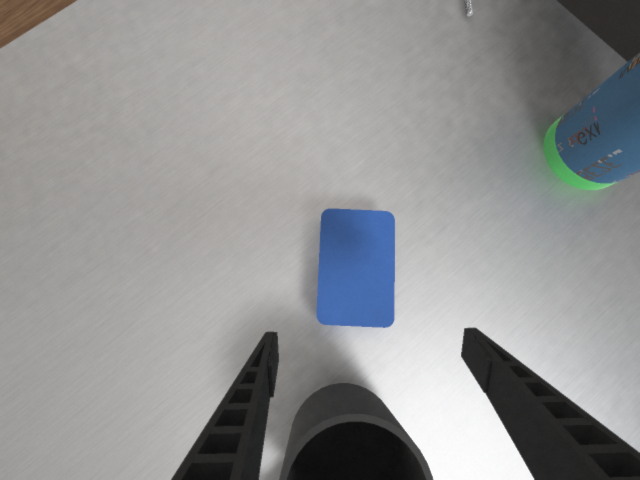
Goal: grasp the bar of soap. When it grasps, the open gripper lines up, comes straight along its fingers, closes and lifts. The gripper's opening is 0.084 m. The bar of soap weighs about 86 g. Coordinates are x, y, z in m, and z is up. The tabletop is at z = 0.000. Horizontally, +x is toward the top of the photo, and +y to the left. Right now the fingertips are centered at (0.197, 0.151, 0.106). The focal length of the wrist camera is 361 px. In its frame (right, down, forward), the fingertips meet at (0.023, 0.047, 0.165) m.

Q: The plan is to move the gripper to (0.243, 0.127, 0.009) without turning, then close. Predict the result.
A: A finger hits the bar of soap on the way in.

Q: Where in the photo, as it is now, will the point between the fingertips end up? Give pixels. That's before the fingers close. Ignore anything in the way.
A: (382, 270)
